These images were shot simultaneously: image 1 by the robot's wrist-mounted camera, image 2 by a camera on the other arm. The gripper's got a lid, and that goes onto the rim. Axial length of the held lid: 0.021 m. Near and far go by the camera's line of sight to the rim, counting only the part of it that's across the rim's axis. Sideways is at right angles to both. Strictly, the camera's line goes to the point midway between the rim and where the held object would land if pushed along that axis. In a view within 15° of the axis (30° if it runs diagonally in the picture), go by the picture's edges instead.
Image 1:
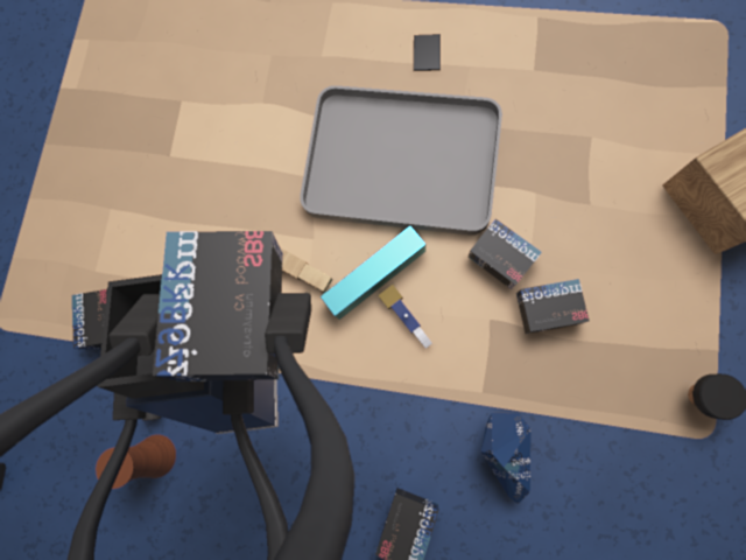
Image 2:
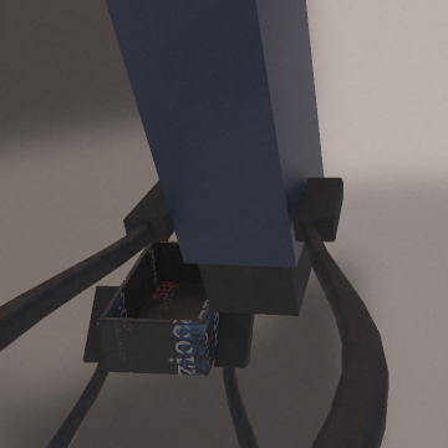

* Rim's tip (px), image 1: (141,327)
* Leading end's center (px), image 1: (233,314)
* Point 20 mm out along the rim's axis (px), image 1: (108,307)
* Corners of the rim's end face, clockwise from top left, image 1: (108,281), (182,271), (177,377), (97,387)
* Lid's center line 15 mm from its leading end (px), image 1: (220,305)
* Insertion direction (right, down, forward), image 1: [0.09, 0.38, 0.92]
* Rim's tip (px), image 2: (270,269)
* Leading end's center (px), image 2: (174,277)
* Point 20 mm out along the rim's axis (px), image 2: (278,310)
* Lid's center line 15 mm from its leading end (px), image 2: (178,312)
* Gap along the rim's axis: 4.3 mm
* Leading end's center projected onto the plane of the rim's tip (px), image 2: (171,268)
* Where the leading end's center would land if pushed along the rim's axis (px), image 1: (237,319)
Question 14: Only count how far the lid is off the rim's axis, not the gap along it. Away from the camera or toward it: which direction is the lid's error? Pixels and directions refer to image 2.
Away from the camera.
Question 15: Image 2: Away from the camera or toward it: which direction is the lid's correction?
Toward the camera.
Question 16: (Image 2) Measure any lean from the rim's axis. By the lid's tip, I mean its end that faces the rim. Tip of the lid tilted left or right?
Right
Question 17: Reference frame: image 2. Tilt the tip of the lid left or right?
Left
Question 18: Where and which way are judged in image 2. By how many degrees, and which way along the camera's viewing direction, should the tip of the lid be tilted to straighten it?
4° toward the camera
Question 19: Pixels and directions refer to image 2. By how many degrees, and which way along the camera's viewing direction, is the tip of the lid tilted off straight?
4° away from the camera
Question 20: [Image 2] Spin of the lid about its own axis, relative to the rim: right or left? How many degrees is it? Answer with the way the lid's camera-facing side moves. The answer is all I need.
6° right
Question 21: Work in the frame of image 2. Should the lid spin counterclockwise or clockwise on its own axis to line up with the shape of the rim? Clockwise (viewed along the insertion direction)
Counterclockwise
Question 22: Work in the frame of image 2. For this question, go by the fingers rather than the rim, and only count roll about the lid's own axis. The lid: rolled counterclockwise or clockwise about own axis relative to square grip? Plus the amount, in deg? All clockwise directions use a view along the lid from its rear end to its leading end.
0°
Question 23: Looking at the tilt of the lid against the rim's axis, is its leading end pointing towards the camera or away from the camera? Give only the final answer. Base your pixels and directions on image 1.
Away
